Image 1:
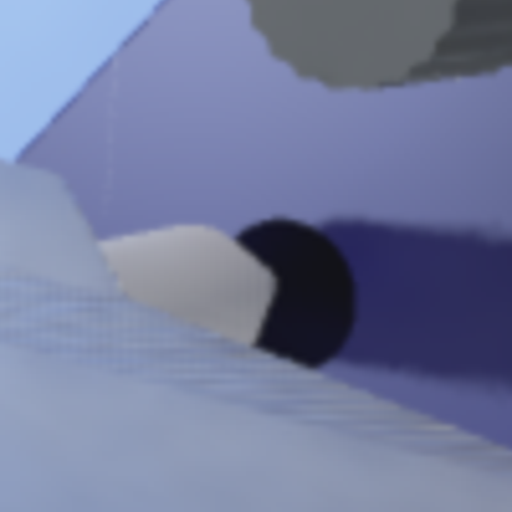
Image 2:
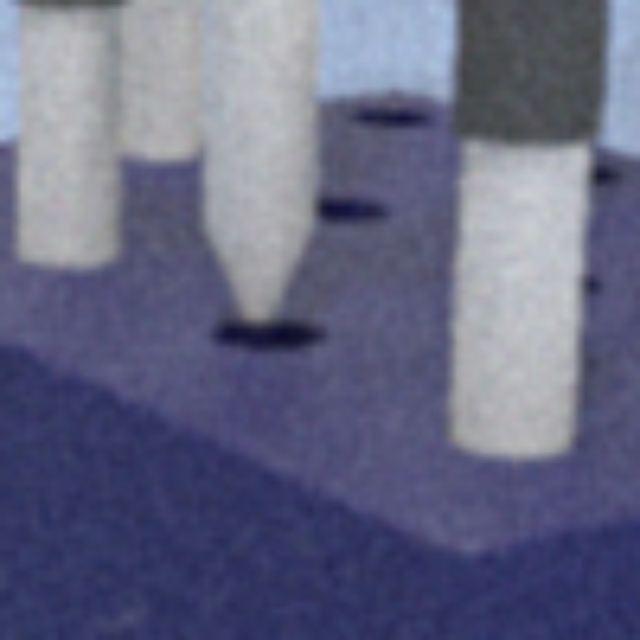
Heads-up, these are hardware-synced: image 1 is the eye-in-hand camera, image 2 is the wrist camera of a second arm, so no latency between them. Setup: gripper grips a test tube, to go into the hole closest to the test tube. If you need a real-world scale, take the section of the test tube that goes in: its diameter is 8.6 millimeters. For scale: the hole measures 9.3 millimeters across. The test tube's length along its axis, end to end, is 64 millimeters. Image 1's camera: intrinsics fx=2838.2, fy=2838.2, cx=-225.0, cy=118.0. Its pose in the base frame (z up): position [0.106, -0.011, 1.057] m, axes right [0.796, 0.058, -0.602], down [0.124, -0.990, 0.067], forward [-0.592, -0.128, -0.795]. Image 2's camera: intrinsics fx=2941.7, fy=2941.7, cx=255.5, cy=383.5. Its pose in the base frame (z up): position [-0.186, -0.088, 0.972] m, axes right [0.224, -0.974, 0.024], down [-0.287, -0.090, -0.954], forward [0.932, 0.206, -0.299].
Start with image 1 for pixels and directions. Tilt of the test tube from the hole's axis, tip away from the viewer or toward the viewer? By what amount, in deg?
0.0°
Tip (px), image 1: (258, 284)
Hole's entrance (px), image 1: (284, 296)
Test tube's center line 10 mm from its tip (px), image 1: (174, 304)
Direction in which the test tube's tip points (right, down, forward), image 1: [0.60, -0.07, 0.80]
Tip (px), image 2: (256, 317)
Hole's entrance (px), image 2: (268, 334)
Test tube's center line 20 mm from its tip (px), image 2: (263, 65)
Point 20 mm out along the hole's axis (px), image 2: (275, 85)
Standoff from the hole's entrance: 2 mm
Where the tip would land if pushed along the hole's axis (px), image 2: (256, 337)
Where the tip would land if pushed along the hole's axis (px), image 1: (271, 281)
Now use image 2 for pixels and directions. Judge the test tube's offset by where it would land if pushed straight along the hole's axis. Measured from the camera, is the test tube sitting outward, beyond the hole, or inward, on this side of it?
Inward
